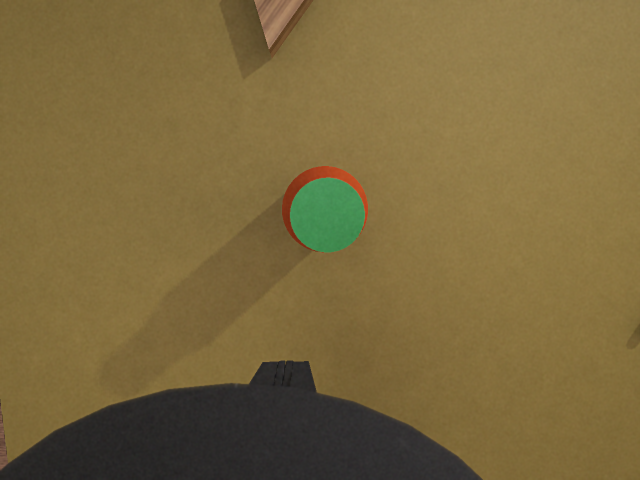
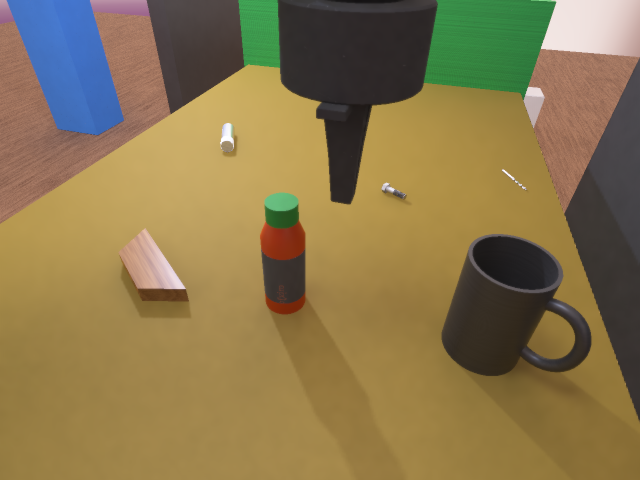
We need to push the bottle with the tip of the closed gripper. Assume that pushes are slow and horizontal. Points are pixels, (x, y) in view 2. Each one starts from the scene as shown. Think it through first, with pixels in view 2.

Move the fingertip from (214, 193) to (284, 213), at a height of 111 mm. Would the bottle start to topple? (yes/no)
Center of mass: (283, 260)
The push is 111 mm up, and the edge of the base is 20 mm past the center of mass.
Tipping takes table friction over about 0.2, and most tables have more.
Answer: yes

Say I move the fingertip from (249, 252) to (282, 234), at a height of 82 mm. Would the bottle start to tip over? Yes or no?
Center of mass: (283, 260)
The push is 82 mm up, and the edge of the base is 20 mm past the center of mass.
Tipping takes table friction over about 0.2, and most tables have more.
Answer: Yes
